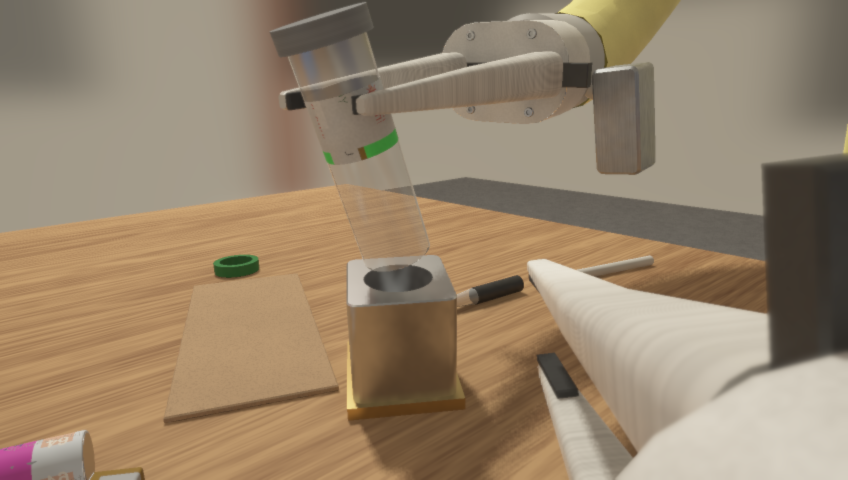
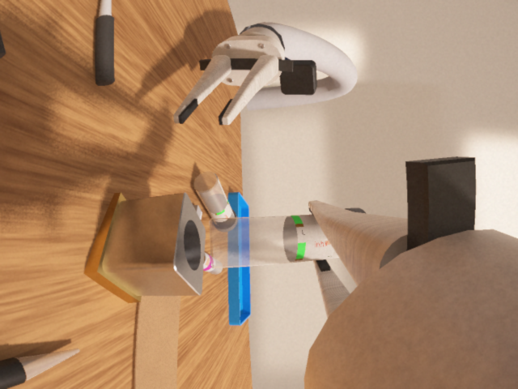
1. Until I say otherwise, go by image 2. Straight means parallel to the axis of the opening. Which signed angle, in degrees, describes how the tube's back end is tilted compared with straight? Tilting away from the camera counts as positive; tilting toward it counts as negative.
+16°
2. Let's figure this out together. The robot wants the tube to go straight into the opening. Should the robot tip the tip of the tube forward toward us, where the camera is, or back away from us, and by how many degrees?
Back away from us, 16 degrees.
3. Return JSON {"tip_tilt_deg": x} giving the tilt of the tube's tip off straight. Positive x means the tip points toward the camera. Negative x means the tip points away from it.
{"tip_tilt_deg": 16}
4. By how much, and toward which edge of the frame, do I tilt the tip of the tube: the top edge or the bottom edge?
3° toward the bottom edge
